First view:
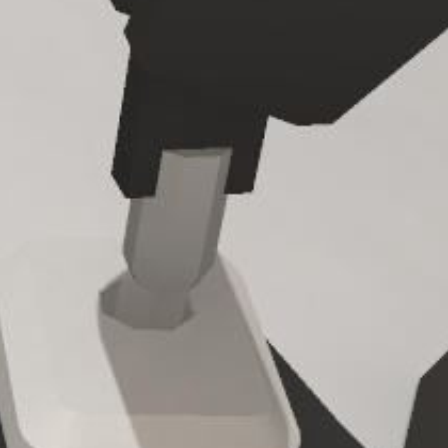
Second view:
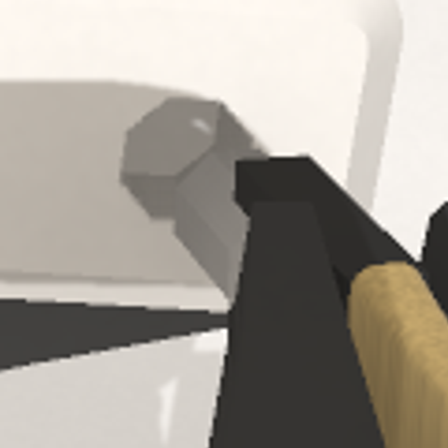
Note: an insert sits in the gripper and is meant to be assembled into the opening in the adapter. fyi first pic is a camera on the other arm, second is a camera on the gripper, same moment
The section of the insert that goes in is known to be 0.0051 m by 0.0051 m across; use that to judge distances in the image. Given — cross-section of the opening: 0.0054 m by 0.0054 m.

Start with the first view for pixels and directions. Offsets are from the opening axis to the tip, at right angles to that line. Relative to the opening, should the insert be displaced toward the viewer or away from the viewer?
Toward the viewer

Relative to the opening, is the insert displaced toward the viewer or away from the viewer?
Away from the viewer

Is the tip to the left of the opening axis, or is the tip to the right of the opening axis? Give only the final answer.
right

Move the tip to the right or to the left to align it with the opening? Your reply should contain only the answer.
left

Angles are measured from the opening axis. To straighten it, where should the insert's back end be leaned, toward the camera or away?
It should be leaned toward the camera.

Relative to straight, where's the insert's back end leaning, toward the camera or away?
It's leaning away from the camera.

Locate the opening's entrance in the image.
(146, 302)

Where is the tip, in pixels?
(164, 278)

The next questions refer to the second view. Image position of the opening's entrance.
(186, 161)

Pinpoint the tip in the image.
(223, 196)

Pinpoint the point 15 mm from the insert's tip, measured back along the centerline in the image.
(333, 319)

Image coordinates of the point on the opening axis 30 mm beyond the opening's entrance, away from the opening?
(359, 430)

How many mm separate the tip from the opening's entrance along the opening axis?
0.7 mm

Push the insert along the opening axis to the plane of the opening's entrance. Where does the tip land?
(220, 191)

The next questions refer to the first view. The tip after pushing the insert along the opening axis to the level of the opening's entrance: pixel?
(162, 287)

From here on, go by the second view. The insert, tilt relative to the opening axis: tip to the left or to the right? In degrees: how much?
left, 4°

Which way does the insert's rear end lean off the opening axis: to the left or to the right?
right
